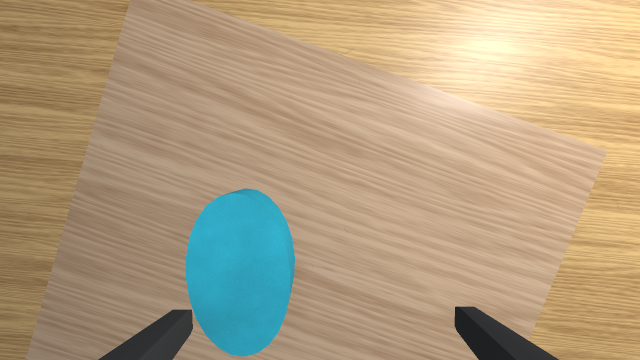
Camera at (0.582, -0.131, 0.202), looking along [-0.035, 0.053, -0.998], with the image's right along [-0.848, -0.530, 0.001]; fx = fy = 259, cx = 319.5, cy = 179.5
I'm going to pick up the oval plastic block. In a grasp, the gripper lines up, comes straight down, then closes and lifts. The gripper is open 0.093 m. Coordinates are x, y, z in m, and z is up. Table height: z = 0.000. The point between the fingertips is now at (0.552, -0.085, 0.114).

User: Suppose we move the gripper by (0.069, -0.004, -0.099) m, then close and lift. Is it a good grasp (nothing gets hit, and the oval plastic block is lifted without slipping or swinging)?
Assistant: No
